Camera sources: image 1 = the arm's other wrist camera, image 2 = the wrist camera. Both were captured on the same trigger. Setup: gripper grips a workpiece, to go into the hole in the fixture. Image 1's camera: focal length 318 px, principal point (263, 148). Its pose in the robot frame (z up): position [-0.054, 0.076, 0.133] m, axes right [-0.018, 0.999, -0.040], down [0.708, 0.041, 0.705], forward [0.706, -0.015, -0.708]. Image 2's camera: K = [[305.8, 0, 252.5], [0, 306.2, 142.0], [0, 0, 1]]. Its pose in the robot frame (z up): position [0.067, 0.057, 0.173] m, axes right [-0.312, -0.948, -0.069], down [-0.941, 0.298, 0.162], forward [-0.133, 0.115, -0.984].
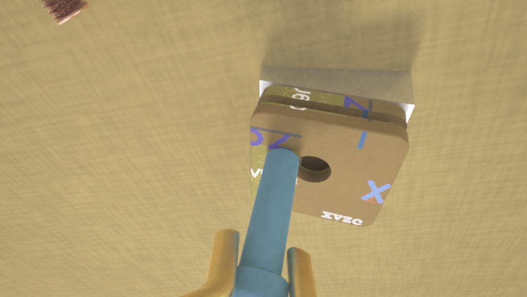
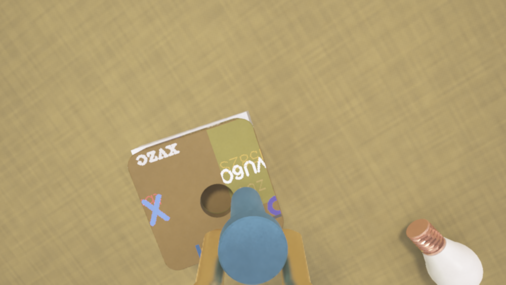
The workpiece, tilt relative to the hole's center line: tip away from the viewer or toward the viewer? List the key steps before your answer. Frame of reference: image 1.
If it were straight, the workpiece would be seen about 47° from end-on
It's seen about 50° from end-on
Its back end leans 50 - 47 = 3° away from the viewer, so its tip points toward the viewer
Answer: toward
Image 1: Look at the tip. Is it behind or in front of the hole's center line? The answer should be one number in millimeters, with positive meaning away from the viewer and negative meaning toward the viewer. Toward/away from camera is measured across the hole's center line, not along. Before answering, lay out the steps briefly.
Image 1: tip at (282, 158), hole at (311, 169)
Image 2: tip at (246, 201), hole at (217, 200)
Let g be the gap along the axis, d the offset away from image 1's camera, and s the offset to the right in image 1
s ≈ -11.1 mm
In image 1 it looks -2.0 mm out along the axis: 0.74 g + 0.67 d + 0.04 s = -2.0
In image 2 it looks 1.2 mm out along the axis: 0.28 g - 0.94 d + 0.18 s = 1.2
Solving: g = 0.8 mm, d = -3.2 mm
Answer: -3.2
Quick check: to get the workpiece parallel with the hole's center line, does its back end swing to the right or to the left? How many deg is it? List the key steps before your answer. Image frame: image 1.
Tip at (282, 158)
30 mm back along its center line: (267, 233)
If it were straight, that would be at (261, 229)
The difference has a component of 6.5 px to the right
At about 3.38 px/mm, that's 6.5 / 3.38 = 1.9 mm
Its back end leans asin(1.9 / 30) = 4° that way, so its tip points to the left
Answer: left, 4°
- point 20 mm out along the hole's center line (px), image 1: (302, 215)
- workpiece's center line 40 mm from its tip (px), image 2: (251, 236)
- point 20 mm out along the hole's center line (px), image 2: (218, 217)
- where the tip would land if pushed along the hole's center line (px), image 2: (245, 200)
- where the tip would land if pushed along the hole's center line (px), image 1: (283, 156)
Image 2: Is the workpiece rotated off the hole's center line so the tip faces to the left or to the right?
right
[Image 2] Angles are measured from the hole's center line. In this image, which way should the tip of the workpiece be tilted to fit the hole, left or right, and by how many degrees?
Left, 4 degrees
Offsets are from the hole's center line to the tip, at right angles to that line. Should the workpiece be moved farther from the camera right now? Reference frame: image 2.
No
